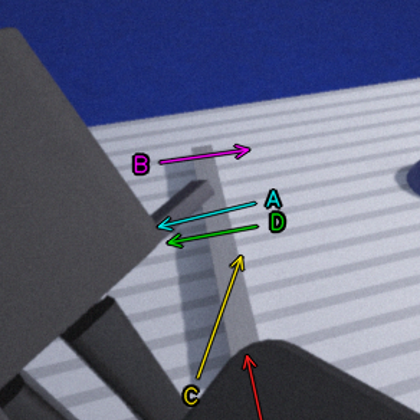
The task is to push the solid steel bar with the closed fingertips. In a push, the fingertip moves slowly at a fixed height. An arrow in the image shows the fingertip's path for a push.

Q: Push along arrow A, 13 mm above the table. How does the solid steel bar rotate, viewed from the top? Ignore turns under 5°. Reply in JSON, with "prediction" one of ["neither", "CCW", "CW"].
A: {"prediction": "CCW"}
